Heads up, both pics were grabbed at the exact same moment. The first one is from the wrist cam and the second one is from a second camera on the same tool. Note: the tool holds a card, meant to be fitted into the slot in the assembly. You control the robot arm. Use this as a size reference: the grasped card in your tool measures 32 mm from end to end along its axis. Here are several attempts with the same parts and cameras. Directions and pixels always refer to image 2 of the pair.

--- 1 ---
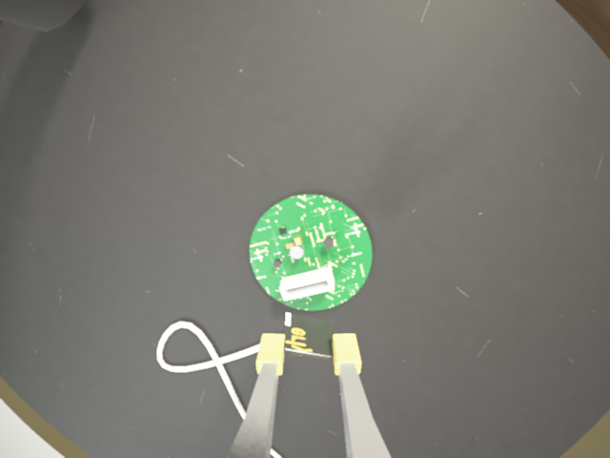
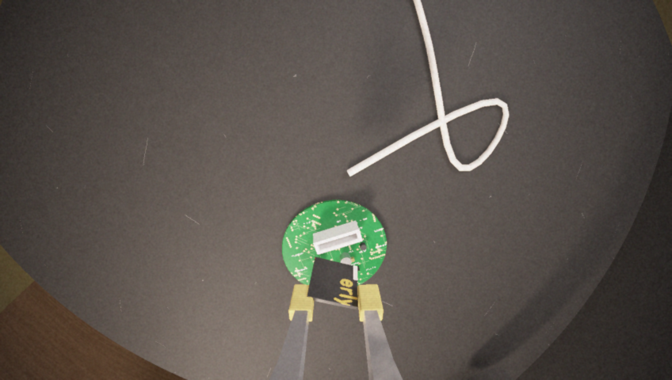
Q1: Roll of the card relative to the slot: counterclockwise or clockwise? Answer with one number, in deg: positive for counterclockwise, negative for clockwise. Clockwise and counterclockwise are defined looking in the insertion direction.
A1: -31
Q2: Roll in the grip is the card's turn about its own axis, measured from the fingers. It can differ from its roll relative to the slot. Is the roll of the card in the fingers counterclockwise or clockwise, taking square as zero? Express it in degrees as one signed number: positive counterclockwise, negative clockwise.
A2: -14
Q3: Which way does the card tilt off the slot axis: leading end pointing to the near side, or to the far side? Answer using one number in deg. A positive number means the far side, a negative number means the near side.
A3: -2
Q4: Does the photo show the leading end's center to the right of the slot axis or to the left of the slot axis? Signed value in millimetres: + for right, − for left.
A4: -3.4

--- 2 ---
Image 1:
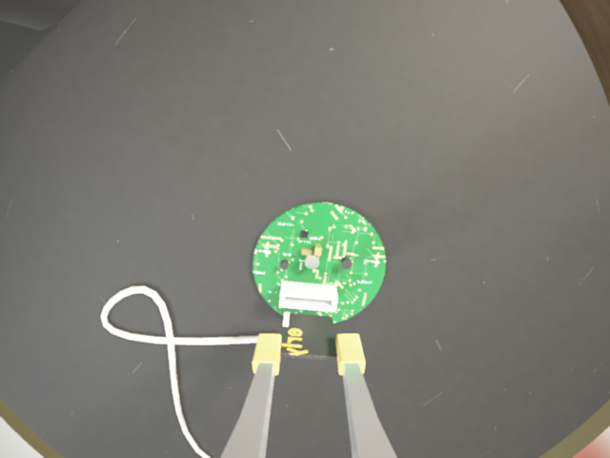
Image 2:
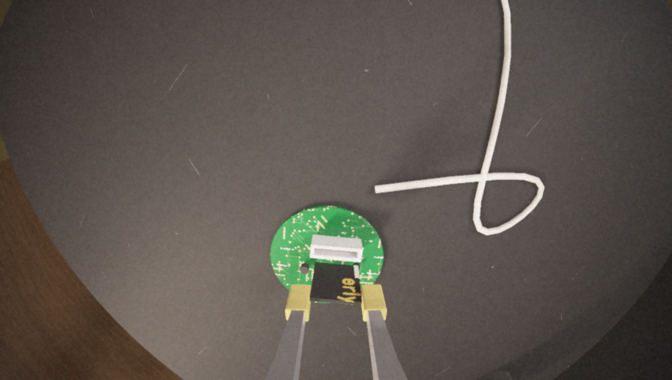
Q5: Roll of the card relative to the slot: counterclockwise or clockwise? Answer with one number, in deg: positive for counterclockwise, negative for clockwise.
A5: 0
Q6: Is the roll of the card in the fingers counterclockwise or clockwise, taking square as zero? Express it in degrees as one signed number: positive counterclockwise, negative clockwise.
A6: -6
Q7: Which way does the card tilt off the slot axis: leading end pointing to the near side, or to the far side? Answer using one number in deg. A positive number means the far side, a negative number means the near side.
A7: 0
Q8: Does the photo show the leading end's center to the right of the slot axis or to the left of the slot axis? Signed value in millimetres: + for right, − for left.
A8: 0.0

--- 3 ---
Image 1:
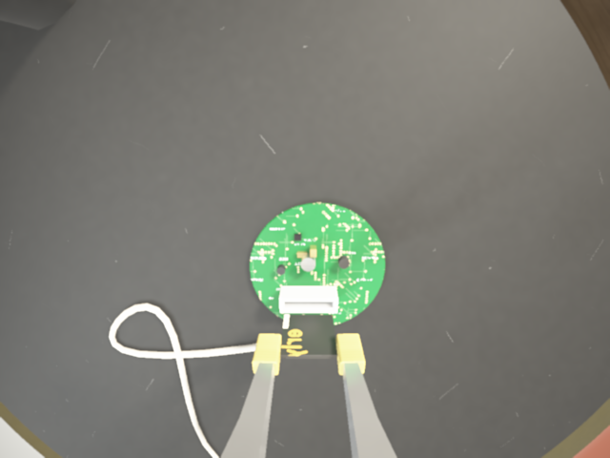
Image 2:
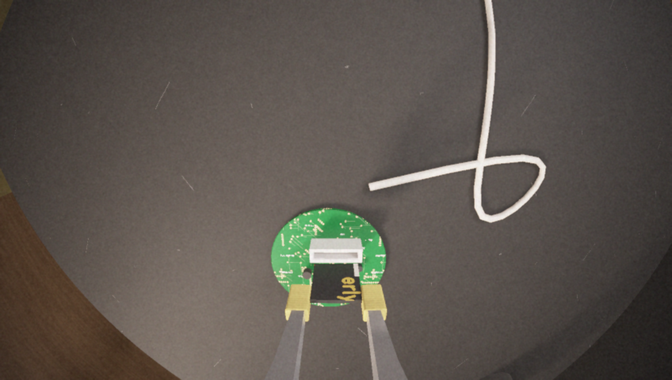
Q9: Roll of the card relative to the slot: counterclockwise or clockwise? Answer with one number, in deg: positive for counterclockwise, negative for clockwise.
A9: 0
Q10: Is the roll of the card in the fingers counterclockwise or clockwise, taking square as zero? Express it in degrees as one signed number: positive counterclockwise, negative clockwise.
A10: 0
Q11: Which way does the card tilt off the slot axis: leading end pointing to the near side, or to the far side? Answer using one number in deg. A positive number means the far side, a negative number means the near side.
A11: 0
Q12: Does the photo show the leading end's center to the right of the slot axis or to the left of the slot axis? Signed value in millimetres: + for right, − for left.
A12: 0.0
